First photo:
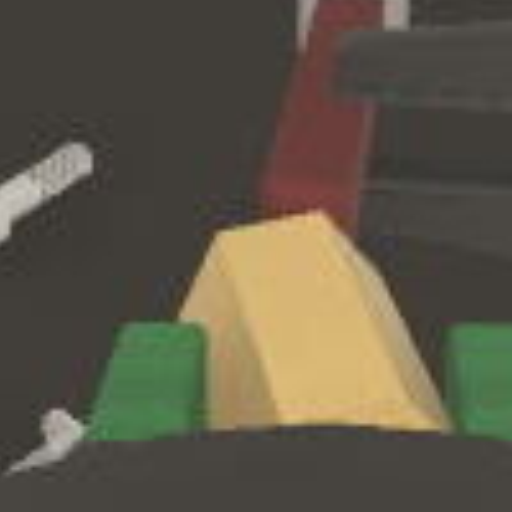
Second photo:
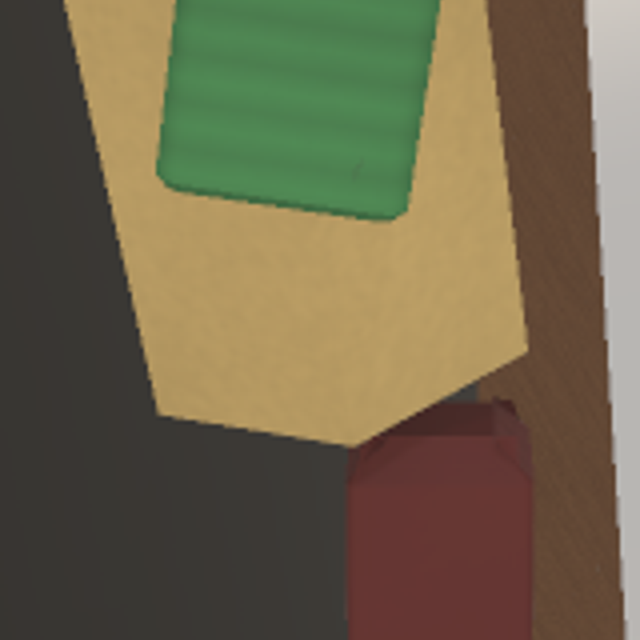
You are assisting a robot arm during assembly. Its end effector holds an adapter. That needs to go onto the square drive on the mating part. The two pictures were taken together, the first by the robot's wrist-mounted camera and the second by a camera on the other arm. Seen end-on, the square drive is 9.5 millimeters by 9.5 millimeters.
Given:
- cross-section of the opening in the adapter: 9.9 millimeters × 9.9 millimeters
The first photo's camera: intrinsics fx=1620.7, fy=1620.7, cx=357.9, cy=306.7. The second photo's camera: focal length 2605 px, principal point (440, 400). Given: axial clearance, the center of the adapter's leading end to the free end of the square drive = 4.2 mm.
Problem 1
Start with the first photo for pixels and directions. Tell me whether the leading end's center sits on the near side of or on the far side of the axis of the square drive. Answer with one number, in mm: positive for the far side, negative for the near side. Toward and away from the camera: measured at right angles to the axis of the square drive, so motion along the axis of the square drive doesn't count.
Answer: 5.8
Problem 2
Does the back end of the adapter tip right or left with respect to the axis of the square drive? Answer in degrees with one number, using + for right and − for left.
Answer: 19
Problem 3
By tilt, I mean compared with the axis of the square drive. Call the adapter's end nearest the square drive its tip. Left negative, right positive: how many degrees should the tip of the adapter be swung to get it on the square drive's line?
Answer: 19°
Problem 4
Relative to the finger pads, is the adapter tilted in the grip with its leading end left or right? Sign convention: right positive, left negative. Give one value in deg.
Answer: -13
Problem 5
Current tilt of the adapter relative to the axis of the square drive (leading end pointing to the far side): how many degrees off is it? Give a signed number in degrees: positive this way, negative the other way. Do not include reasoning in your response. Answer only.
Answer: -3
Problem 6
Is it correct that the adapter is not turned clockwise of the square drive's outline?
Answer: Yes
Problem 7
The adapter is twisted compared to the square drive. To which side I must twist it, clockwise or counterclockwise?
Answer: Clockwise
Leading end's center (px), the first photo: (279, 295)
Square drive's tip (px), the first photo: (304, 232)
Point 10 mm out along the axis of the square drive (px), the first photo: (295, 274)
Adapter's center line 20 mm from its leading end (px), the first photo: (323, 410)
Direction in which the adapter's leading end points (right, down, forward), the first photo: [-0.24, -0.55, 0.80]
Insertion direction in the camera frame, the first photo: [0.06, -0.45, 0.89]
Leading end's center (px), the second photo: (334, 327)
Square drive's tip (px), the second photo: (439, 418)
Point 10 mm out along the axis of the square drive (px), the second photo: (439, 229)
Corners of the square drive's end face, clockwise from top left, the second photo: (366, 394), (513, 394), (517, 443), (362, 443)
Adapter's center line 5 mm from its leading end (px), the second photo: (320, 247)
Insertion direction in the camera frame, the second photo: [0.00, 0.95, 0.32]
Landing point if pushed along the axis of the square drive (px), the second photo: (335, 403)
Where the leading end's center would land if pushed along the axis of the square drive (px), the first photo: (283, 278)
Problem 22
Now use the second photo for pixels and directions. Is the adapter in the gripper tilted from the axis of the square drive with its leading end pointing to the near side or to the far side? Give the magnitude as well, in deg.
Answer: Far side, 18°
